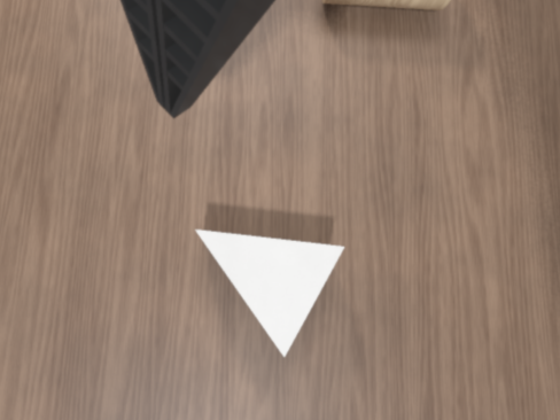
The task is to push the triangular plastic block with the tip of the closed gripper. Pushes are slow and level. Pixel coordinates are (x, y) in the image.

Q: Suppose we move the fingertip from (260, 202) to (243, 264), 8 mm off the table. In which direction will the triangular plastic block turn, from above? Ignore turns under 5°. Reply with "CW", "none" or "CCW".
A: CCW
